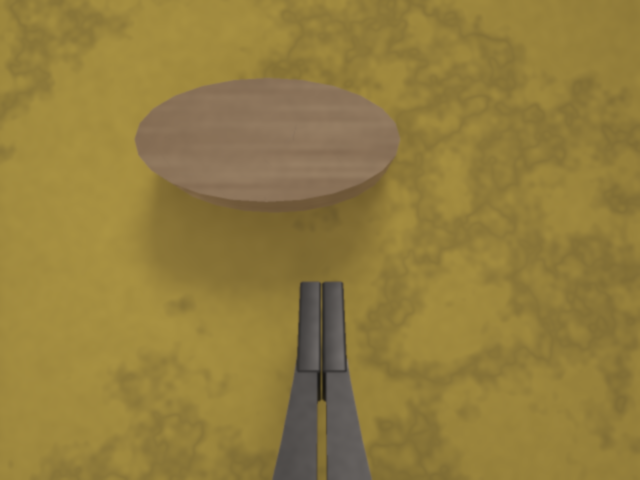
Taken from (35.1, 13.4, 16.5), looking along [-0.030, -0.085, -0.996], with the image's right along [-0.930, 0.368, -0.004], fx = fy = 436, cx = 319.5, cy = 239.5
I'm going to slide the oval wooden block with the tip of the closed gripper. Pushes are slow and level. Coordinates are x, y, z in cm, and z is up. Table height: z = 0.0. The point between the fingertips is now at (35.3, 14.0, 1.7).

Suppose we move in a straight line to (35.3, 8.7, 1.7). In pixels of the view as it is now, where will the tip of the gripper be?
(268, 155)

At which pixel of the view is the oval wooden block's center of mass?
(271, 149)

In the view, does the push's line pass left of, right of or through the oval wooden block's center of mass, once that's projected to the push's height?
Through it

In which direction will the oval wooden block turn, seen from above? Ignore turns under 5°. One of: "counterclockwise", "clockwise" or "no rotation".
no rotation

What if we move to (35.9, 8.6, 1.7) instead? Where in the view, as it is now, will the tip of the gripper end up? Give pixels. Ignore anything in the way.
(248, 158)

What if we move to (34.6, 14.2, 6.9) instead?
(355, 304)
